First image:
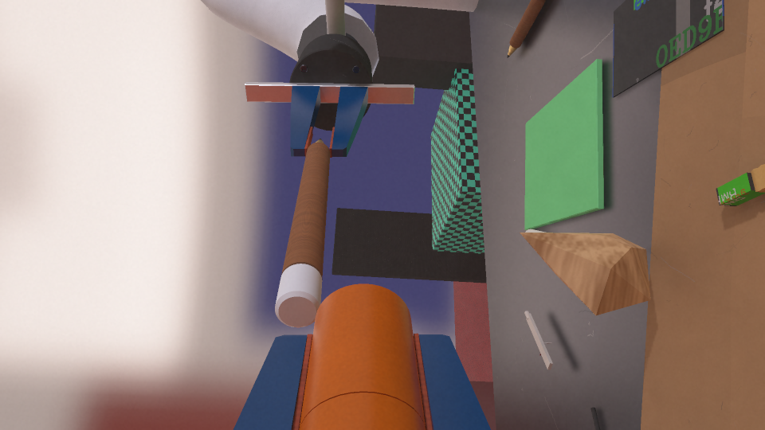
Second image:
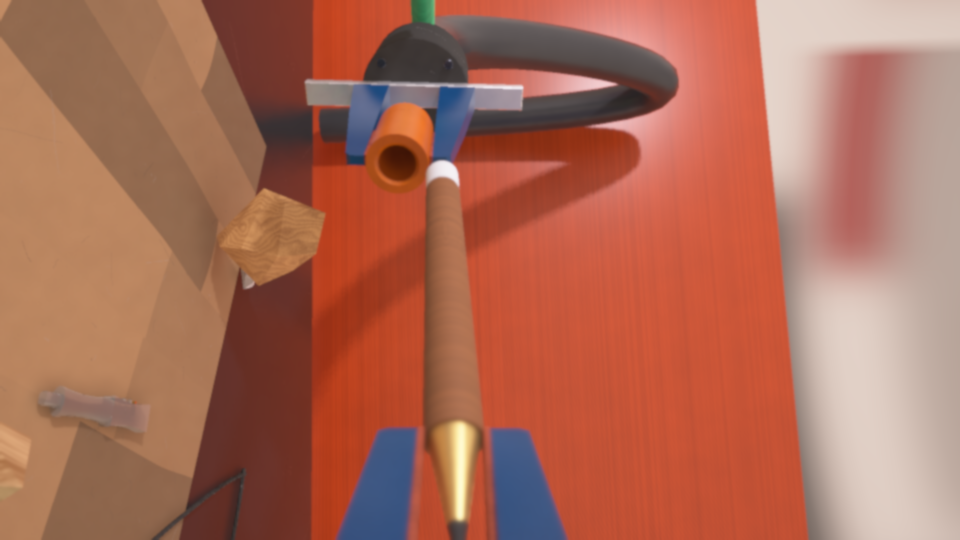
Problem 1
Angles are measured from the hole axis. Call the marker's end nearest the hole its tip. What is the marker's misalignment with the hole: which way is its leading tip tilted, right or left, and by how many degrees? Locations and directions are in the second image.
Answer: Left, 3 degrees

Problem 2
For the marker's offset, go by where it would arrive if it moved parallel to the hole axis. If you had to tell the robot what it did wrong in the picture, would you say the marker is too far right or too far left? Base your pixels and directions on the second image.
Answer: I'd say it's too far right.

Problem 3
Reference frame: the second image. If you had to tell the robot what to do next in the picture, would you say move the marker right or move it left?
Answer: I'd say move it left.

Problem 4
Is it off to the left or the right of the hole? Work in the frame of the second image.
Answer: right
